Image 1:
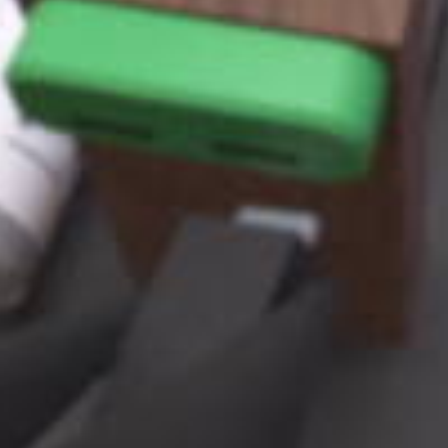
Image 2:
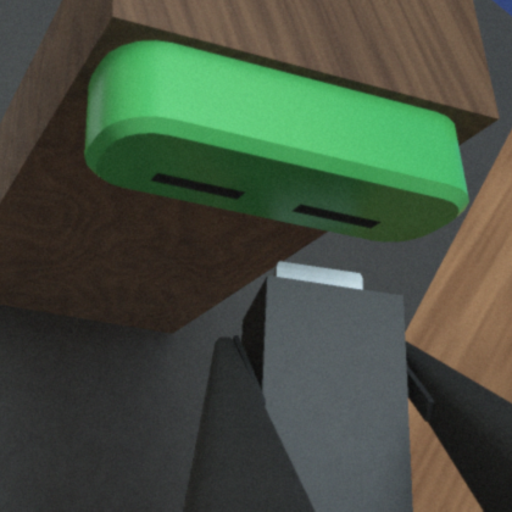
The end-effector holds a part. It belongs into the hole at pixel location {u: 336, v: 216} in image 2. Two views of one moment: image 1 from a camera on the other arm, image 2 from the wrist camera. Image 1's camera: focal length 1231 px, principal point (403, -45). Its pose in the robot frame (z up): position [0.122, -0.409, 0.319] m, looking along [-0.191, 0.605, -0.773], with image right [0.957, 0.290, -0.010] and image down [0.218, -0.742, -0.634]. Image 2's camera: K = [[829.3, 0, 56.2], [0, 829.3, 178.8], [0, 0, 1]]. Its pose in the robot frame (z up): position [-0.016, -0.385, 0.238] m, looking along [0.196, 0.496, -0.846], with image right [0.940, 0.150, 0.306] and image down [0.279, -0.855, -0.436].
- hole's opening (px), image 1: (255, 153)
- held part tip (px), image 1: (280, 215)
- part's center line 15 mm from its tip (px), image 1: (250, 288)
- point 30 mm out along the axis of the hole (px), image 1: (205, 309)
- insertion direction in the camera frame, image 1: [0.20, -0.76, 0.62]
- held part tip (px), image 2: (317, 269)
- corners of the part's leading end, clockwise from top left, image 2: (279, 261), (360, 273), (356, 278), (276, 266)
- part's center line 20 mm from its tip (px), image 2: (316, 370)
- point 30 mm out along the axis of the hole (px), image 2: (354, 382)
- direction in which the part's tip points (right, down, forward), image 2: [0.16, -0.85, 0.49]
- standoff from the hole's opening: 4 mm
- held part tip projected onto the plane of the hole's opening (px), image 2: (315, 249)
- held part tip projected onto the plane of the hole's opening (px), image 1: (286, 195)

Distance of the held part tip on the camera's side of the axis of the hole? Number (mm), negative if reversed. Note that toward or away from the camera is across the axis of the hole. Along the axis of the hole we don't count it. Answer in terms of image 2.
-14

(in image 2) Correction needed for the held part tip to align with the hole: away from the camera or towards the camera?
towards

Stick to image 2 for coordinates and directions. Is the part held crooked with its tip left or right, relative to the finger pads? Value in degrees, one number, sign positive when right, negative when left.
9.4

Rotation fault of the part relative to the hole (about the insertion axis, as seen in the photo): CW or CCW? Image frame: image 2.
CCW

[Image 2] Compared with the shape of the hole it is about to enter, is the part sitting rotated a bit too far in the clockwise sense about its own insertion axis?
No

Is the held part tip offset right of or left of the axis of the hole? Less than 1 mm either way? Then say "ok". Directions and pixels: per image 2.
left

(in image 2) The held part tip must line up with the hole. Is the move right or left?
right

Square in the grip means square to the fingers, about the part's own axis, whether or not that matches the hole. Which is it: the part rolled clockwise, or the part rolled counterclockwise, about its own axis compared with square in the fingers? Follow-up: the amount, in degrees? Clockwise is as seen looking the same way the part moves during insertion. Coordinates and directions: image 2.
0.1° clockwise

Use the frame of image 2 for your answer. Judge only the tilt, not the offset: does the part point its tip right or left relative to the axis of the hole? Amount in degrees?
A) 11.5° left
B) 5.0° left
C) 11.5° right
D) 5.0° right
D

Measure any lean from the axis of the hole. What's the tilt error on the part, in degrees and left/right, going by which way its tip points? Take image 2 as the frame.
5.0° right

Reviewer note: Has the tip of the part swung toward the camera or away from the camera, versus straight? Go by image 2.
The tip has swung 3.3° away from the camera.

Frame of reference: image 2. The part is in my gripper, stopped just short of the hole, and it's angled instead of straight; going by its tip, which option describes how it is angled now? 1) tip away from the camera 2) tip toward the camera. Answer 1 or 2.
1

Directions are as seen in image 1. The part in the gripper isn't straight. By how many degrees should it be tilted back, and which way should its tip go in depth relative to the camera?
1.7°, tip away from the camera

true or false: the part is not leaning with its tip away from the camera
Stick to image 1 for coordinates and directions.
true

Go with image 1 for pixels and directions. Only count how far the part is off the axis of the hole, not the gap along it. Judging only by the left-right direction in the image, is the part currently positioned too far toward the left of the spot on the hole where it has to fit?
No

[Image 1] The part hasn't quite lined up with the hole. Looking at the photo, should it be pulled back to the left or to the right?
It should be pulled back to the left.
